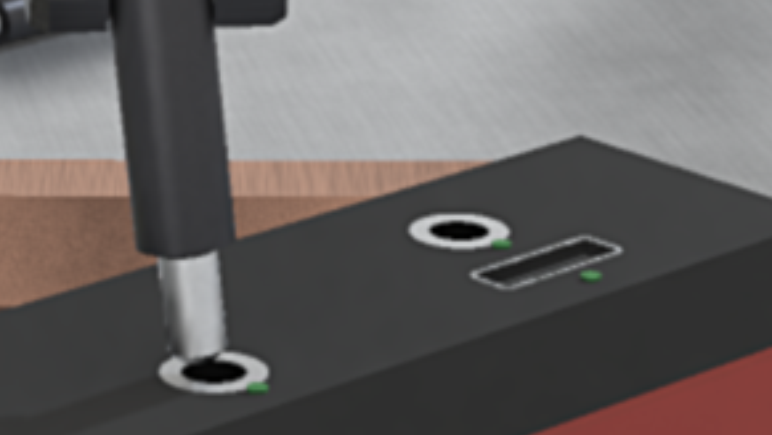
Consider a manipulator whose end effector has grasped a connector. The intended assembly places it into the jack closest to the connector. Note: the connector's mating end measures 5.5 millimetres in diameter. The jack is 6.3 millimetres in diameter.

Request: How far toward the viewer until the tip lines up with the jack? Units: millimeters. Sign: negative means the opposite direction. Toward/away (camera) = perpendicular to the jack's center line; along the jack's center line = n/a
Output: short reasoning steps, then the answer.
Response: Tip at (198, 356), jack at (213, 372)
Gap along the axis ≈ 1.7 mm
Pushed straight in, it lands at (198, 374)
Its miss has a component of 2.1 px toward the viewer
Scale that way ≈ 4.01 px/mm
Offset = 2.1 / 4.01 = 0.5 mm
Answer: -0.5
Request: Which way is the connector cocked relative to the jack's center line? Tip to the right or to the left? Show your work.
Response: Tip at (198, 356)
30 mm back along its center line: (164, 39)
If it were straight, that would be at (200, 44)
The difference has a component of 36.8 px to the left
At about 11.15 px/mm, that's 36.8 / 11.15 = 3.3 mm
Its upper end leans asin(3.3 / 30) = 6° that way, so its tip points to the right
Answer: Right
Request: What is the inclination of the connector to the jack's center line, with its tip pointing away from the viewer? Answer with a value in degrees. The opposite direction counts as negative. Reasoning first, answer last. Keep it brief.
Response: If it were straight, the connector would be seen about 68° from end-on
It's seen about 73° from end-on
Its upper end leans 73 - 68 = 5° away from the viewer, so its tip points toward the viewer
Answer: -5
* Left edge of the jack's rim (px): (180, 371)
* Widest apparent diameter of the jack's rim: 67 px
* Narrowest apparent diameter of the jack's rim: 25 px
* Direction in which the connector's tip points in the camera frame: [0.11, 0.93, 0.36]
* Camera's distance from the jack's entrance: 35.6 cm
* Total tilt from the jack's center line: 8 degrees
